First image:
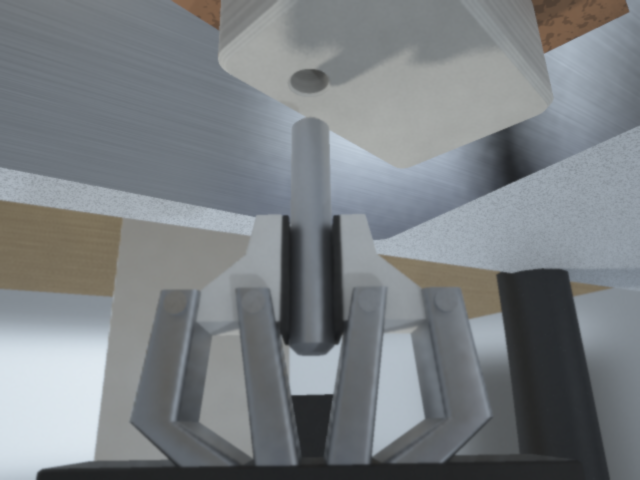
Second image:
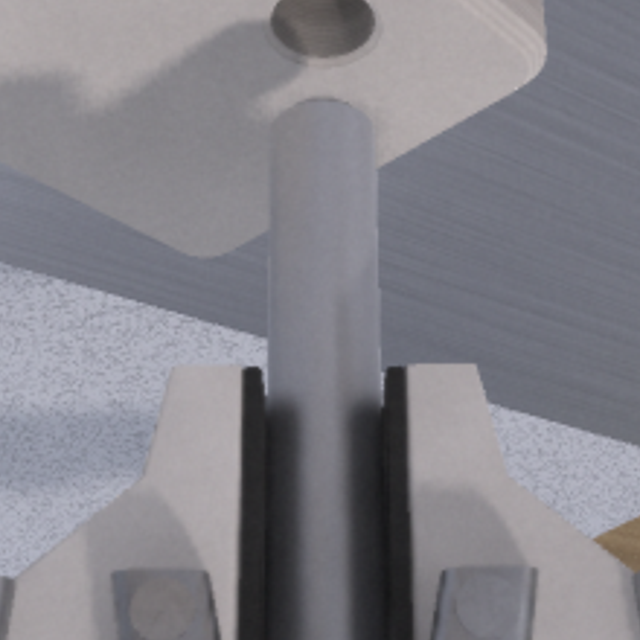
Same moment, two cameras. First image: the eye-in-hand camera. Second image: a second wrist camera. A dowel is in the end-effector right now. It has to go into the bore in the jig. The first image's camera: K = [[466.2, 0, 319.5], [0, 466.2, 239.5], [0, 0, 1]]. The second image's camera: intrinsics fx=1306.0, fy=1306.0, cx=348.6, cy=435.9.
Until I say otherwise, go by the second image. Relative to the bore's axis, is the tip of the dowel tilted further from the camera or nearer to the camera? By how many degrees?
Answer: 3 deg nearer
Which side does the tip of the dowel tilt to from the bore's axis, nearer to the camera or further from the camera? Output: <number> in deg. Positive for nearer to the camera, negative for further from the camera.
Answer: 3
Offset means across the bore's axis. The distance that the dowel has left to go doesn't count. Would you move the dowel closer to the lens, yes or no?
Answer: No
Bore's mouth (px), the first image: (309, 83)
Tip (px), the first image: (310, 124)
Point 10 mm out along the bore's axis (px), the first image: (310, 116)
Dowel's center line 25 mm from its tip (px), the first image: (311, 213)
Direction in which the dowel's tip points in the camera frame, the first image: [-0.01, -0.93, 0.37]
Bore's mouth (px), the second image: (322, 28)
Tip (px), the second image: (322, 117)
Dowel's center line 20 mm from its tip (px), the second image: (323, 314)
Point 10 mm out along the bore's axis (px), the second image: (322, 113)
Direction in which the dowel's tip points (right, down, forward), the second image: [-0.01, -0.93, 0.37]
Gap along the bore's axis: 11.4 mm
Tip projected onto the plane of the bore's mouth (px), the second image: (323, 19)
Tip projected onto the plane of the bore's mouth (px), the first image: (309, 86)
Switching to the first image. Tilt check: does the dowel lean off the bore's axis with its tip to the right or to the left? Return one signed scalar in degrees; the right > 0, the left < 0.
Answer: 1
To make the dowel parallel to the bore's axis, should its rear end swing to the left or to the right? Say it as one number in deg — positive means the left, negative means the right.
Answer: -1
